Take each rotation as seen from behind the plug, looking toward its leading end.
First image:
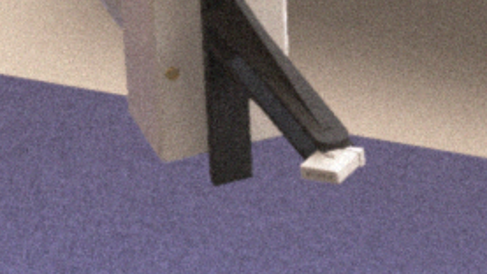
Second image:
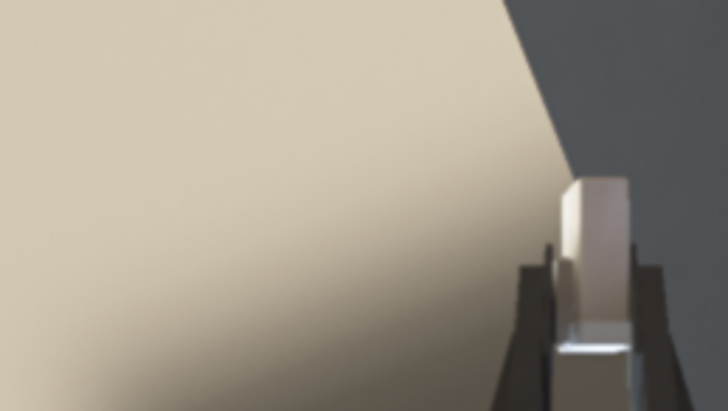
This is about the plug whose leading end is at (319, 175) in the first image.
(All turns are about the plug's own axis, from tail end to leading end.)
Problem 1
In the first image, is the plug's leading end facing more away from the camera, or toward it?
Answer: Toward

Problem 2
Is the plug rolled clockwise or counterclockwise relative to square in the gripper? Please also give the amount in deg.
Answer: 7 deg clockwise

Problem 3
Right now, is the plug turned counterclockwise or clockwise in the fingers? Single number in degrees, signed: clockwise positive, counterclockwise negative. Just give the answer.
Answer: 7
